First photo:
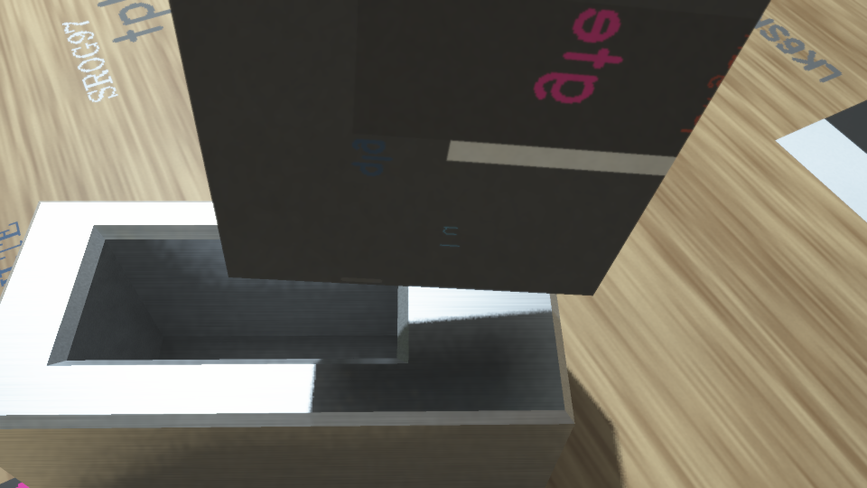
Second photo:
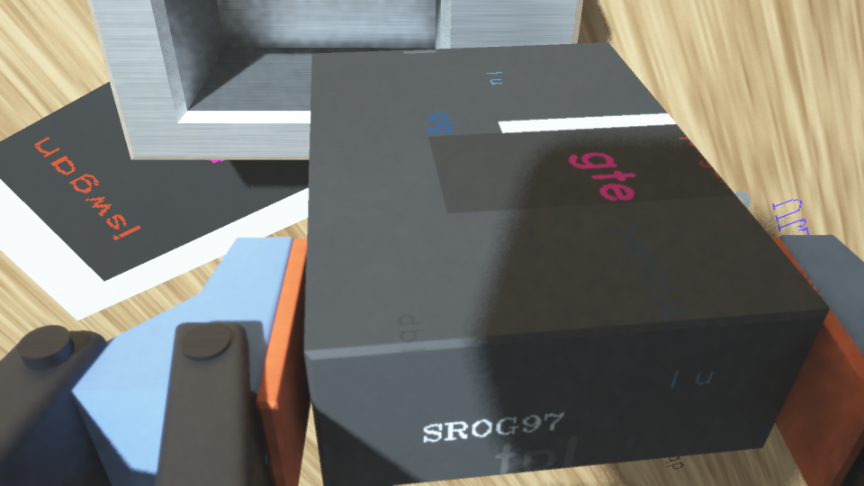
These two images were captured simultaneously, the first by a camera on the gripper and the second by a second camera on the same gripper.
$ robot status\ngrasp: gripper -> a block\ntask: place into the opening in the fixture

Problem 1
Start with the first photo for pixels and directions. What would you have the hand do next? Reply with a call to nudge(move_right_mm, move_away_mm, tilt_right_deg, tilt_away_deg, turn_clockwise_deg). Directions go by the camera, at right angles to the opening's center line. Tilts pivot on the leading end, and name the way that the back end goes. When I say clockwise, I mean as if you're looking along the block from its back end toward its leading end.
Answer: nudge(-30.4, 8.1, -5, 3, 0)

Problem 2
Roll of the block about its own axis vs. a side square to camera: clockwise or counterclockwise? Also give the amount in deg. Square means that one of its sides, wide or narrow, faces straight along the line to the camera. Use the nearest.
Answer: 8 degrees counterclockwise

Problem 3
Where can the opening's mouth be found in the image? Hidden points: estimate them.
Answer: (241, 289)

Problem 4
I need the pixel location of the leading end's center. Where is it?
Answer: (415, 225)

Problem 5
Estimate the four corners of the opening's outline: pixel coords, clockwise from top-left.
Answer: (101, 233), (398, 232), (396, 352), (61, 355)

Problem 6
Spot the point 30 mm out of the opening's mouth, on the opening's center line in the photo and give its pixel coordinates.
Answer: (199, 179)

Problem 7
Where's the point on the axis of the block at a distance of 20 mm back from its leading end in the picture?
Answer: (430, 138)

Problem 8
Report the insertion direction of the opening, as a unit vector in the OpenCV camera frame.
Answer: [-0.02, 0.59, 0.81]

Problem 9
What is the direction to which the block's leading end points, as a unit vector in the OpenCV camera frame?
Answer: [-0.12, 0.57, 0.82]

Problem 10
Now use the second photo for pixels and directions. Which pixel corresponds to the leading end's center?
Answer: (460, 105)

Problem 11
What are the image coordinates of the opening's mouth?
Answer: (307, 59)

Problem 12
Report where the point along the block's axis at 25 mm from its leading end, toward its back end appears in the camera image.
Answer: (484, 175)

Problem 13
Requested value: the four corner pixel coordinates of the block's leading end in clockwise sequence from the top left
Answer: (315, 55), (603, 44), (586, 148), (325, 162)

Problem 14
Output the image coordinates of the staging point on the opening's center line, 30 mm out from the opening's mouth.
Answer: (286, 123)

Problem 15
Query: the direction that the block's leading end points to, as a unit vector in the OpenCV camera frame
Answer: [-0.12, -0.61, 0.79]

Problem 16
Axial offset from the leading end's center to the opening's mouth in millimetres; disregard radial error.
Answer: 20.2 mm

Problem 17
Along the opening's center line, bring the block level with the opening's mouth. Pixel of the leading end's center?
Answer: (455, 64)

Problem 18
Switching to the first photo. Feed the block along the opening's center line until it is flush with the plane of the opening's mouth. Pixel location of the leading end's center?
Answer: (415, 293)
